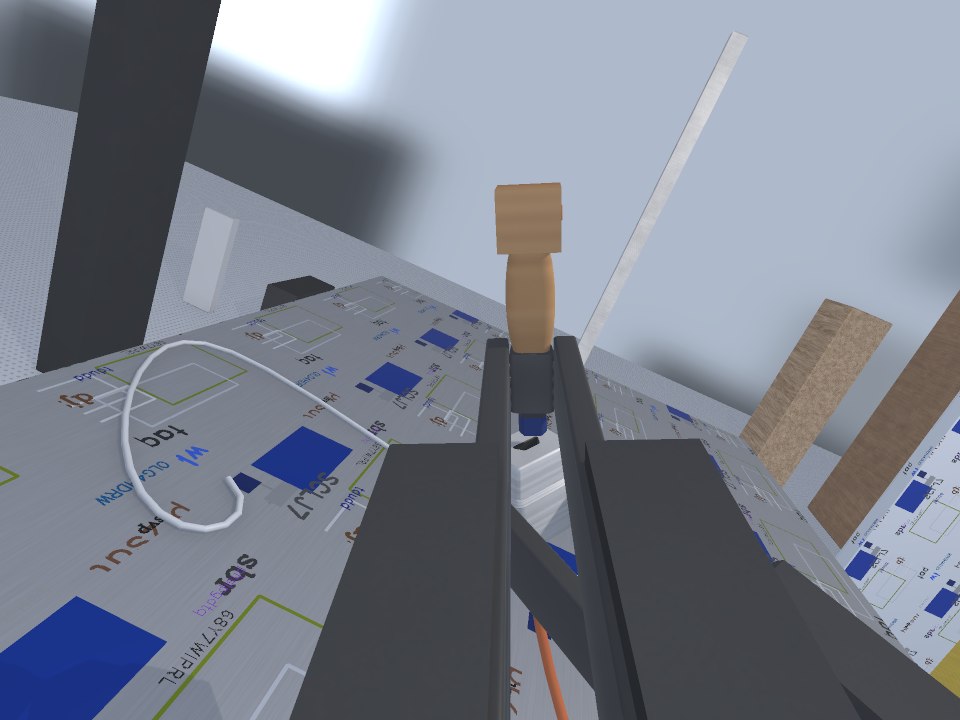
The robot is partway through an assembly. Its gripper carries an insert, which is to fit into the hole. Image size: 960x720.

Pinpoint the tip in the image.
(532, 433)

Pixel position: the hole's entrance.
(528, 444)

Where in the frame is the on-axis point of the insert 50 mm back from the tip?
(528, 211)

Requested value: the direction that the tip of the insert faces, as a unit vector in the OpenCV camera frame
[0.06, 0.91, 0.41]

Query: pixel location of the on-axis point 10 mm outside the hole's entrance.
(527, 406)

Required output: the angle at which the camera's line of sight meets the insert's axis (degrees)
57.8°

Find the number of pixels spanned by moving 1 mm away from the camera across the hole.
2.4

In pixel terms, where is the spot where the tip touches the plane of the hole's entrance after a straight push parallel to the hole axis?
(532, 442)

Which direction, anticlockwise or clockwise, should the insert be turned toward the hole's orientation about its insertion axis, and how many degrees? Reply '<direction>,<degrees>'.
anticlockwise,42.3

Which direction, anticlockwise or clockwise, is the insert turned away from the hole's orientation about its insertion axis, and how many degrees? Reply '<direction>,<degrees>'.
clockwise,42.3

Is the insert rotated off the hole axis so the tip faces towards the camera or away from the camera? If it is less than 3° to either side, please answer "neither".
neither

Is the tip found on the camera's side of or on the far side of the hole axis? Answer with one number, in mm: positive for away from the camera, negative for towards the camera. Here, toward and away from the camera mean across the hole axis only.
1

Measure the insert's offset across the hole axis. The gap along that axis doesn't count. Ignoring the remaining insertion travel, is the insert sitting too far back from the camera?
Yes.
